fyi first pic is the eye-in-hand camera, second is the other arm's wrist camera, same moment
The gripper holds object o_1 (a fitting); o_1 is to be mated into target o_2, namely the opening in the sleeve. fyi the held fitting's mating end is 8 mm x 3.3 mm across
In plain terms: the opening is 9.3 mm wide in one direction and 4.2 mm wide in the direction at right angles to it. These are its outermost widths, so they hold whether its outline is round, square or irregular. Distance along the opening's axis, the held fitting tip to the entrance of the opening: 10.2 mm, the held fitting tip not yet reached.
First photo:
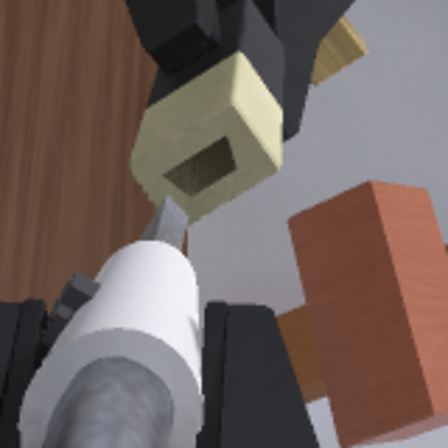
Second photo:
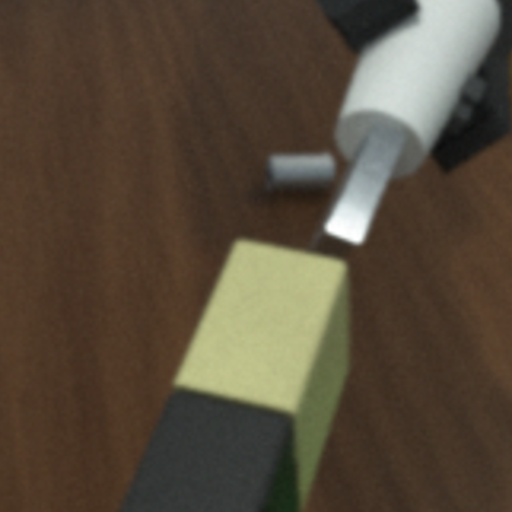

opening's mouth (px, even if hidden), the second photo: (294, 303)
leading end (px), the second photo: (330, 250)
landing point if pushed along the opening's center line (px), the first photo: (171, 185)
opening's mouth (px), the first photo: (204, 169)

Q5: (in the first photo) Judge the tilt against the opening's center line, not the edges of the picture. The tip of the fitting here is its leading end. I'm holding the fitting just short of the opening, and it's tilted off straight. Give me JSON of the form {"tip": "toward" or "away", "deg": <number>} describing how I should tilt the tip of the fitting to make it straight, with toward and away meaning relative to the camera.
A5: {"tip": "toward", "deg": 6}

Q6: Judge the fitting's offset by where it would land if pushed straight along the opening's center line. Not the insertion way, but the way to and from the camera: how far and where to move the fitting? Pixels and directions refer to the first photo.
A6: 2.8 mm closer to the camera

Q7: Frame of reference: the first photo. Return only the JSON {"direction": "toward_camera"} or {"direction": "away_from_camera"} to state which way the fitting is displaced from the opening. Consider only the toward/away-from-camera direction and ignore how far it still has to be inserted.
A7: {"direction": "away_from_camera"}
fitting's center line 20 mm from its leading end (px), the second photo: (395, 108)
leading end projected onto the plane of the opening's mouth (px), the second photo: (299, 334)
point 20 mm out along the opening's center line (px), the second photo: (352, 149)
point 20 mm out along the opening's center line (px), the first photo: (188, 261)
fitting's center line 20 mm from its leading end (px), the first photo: (137, 320)
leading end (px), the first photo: (161, 230)

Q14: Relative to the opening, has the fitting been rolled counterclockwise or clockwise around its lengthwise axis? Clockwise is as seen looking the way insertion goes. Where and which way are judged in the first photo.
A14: counterclockwise

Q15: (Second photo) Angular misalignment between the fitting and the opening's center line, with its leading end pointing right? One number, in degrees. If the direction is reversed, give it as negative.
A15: -4

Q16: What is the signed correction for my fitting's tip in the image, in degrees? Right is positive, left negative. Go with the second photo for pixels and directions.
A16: 4°
